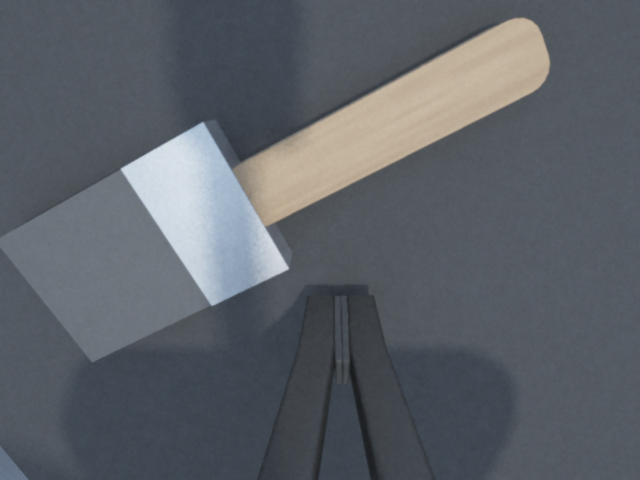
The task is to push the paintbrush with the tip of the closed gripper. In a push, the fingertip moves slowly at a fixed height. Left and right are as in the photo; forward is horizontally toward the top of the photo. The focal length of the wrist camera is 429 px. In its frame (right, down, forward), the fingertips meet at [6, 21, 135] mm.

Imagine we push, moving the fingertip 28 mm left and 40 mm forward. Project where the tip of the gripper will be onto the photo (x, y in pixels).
[244, 179]

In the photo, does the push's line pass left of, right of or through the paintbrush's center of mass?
Right of it

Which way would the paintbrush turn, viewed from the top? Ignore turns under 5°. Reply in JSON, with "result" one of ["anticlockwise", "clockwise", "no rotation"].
{"result": "anticlockwise"}
